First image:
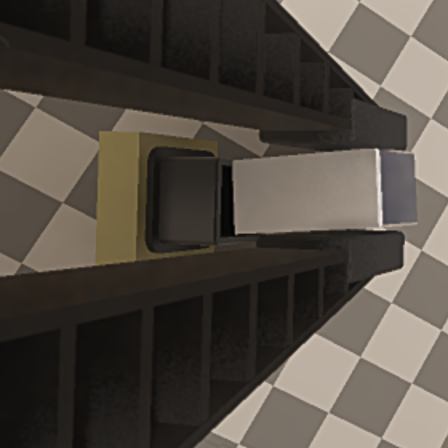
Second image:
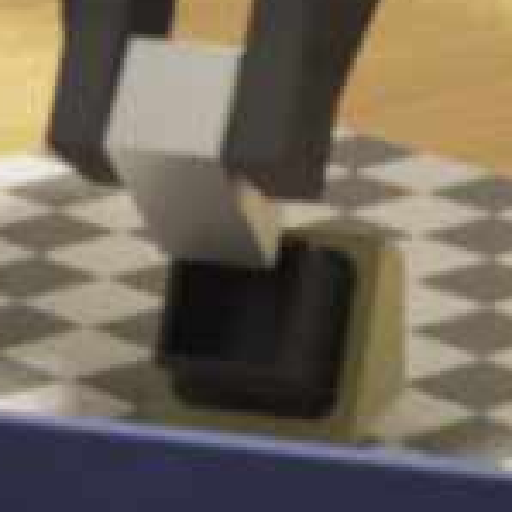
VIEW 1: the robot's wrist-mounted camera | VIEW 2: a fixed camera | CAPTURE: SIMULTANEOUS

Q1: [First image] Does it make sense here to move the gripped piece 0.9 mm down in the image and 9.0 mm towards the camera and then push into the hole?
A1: Not yet. That move goes the wrong way. Tilt the gripped piece's rear end 4° down in the image and 10° away from the camera, pivoting on its tip. Move the gripped piece 0.9 mm down in the image and 9.0 mm away from the camera. Then guide it straight in.
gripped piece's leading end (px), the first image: (256, 197)
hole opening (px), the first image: (240, 201)
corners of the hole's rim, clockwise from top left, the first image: (221, 164), (259, 167), (257, 234), (219, 238)
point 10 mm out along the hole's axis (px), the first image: (284, 202)
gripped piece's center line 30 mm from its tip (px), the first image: (390, 188)
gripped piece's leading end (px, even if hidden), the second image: (229, 211)
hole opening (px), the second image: (230, 301)
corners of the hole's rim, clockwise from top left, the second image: (184, 237), (297, 248), (277, 366), (164, 354)
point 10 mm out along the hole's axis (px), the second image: (205, 280)
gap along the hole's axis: 8.8 mm
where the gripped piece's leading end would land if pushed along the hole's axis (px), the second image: (251, 230)
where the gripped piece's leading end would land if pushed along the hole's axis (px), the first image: (216, 196)

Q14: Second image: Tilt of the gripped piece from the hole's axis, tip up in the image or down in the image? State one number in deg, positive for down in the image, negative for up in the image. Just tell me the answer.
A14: 9
